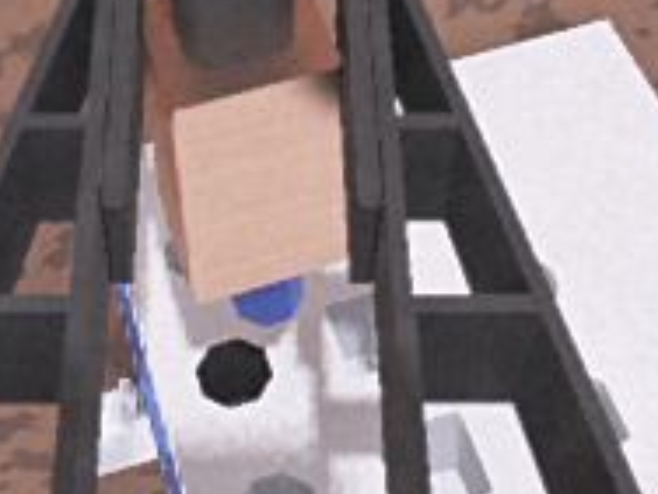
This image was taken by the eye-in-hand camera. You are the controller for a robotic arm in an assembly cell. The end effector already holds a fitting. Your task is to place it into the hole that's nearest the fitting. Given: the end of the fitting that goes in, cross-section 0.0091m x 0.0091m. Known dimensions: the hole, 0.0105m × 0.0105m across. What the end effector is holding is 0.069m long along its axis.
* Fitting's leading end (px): (266, 296)
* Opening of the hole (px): (234, 372)
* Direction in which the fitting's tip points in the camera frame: [0.08, 0.70, 0.71]
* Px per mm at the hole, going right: 7.1
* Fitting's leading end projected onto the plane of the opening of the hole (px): (276, 386)

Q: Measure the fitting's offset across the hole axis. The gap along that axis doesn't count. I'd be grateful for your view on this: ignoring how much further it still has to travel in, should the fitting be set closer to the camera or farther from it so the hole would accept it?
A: farther

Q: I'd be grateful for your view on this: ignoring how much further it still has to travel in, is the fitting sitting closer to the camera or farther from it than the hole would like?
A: closer

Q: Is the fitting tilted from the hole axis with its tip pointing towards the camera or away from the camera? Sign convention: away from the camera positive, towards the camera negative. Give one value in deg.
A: 0
